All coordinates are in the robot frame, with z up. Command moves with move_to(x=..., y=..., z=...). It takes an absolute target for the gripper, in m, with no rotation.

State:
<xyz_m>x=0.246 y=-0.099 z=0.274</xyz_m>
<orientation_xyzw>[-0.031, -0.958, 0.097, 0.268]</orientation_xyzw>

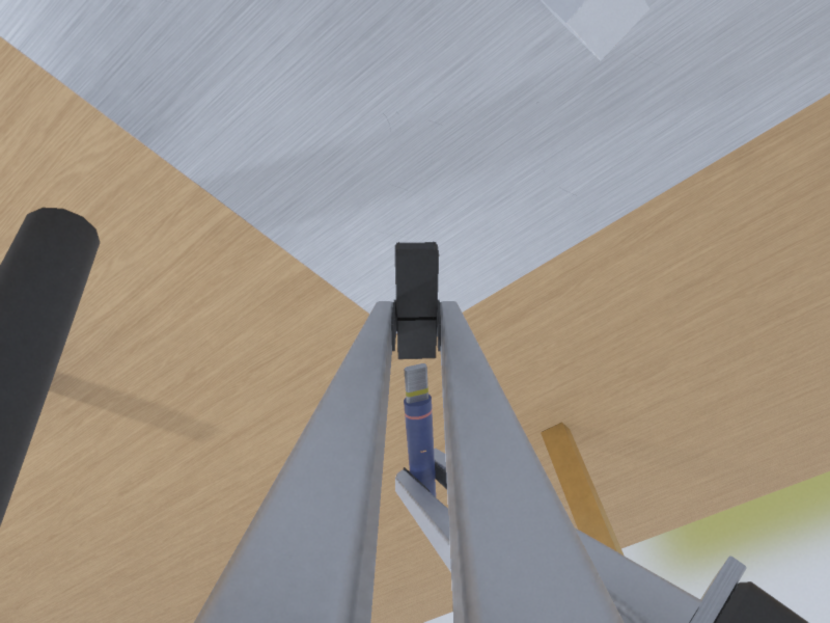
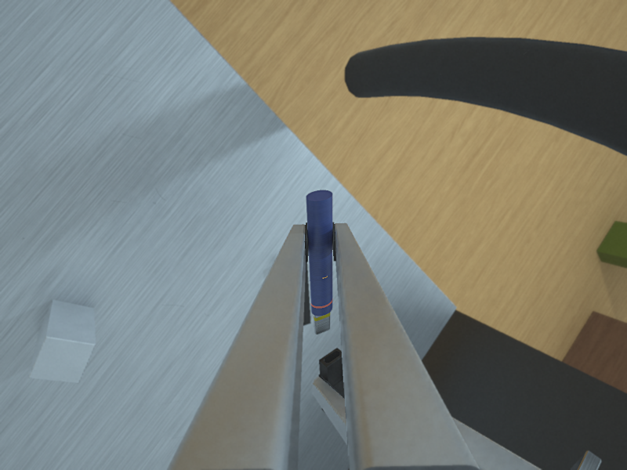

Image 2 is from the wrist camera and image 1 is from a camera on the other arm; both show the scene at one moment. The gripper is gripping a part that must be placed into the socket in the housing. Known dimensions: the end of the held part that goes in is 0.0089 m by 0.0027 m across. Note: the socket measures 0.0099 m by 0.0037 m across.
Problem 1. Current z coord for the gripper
0.274 m
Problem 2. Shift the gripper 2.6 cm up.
move_to(x=0.246, y=-0.099, z=0.300)
